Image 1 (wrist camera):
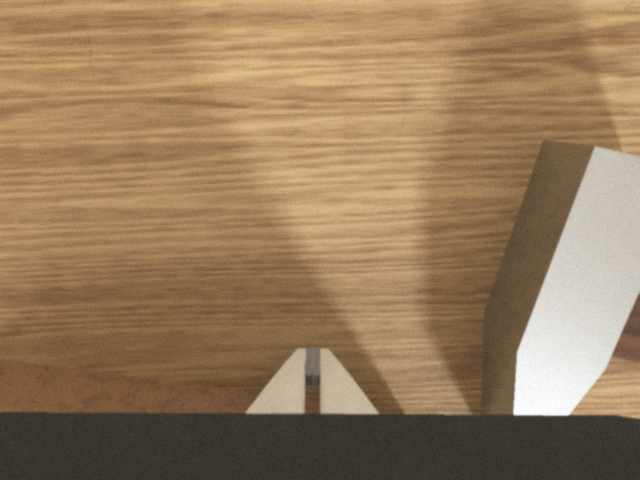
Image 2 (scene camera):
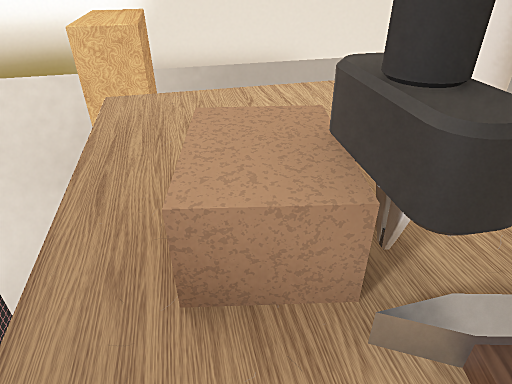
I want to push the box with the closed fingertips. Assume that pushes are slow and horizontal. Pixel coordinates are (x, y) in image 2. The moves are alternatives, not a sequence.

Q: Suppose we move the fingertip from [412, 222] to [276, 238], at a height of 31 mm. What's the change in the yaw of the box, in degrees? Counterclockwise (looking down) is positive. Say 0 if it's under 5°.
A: -25

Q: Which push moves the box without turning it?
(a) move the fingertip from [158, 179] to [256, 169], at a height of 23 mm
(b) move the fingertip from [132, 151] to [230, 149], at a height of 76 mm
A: (b)
